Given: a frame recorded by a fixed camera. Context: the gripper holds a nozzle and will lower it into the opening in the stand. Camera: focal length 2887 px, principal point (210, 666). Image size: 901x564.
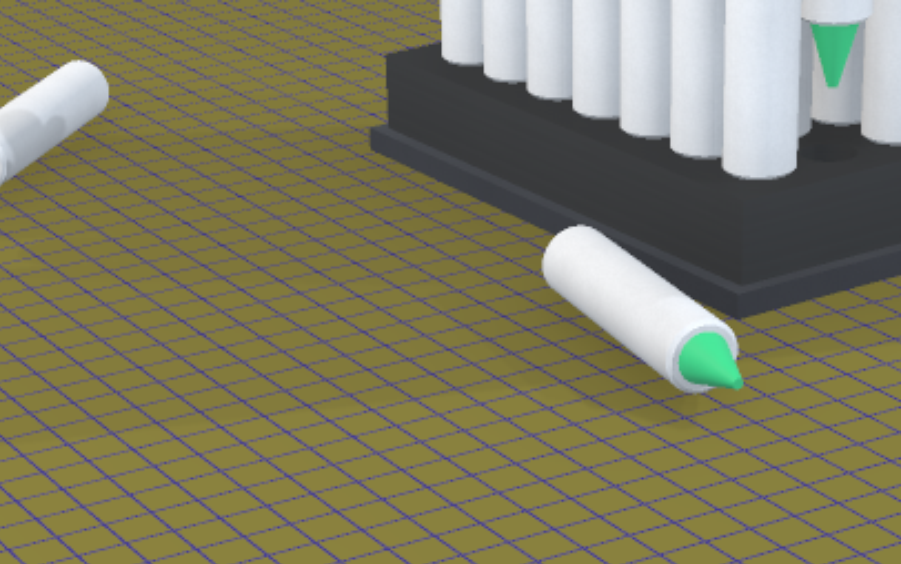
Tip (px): (832, 86)
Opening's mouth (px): (829, 152)
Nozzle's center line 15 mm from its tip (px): (834, 21)
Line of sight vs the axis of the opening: 72 degrees
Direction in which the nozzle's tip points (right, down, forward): [0.06, 0.88, 0.46]
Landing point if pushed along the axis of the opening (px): (830, 154)
